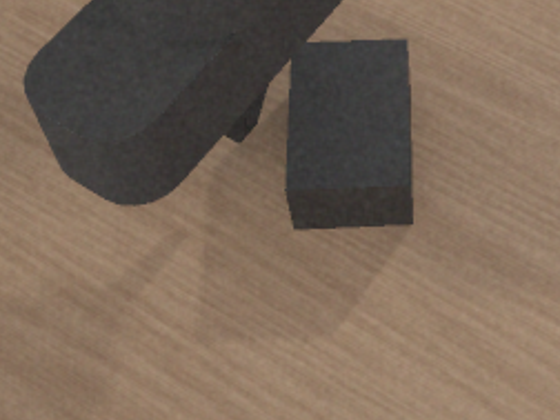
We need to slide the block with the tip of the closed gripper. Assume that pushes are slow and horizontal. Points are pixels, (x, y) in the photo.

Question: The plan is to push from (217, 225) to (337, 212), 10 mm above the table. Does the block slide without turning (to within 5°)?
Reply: No
